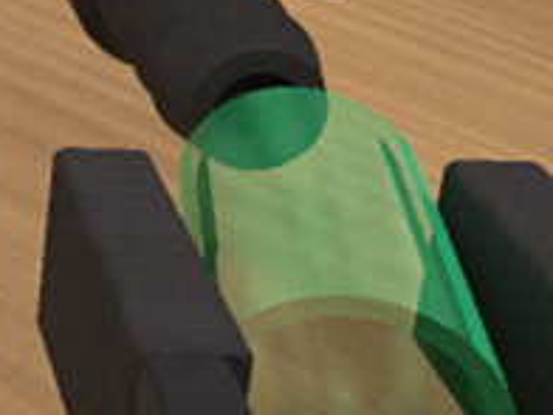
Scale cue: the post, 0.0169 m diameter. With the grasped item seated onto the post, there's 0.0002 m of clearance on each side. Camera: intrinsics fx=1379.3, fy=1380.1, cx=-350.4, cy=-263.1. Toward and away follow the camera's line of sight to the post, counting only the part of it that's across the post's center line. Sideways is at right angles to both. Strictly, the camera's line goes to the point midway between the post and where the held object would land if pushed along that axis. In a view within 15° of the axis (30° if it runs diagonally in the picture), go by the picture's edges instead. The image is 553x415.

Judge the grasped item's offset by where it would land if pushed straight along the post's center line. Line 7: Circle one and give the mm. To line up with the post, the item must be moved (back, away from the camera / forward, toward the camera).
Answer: Forward, toward the camera, 1.6 mm

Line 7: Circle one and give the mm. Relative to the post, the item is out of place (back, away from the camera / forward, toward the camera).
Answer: Back, away from the camera, 1.6 mm

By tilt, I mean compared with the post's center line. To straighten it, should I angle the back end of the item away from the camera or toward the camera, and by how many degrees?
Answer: Away from the camera, 9.2 degrees

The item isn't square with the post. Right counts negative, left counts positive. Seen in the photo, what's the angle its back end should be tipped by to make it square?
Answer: -11.8°

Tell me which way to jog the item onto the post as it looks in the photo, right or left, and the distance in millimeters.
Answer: Right, 1.1 millimeters

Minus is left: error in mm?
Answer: -1.1 mm
